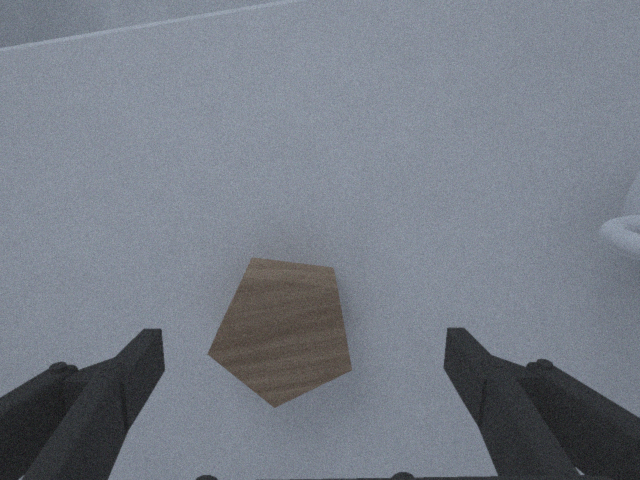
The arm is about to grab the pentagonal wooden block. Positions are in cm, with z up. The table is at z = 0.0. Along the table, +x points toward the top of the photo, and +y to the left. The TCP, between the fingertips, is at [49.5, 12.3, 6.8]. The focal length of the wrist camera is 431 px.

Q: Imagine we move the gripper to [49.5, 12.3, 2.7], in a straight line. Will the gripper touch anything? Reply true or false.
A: false

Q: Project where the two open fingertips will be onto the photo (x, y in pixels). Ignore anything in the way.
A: [191, 306] and [418, 305]

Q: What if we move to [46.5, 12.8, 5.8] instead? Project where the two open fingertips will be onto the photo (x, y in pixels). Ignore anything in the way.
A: [165, 403] and [420, 400]

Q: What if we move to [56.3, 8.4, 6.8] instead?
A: [262, 165] and [572, 167]
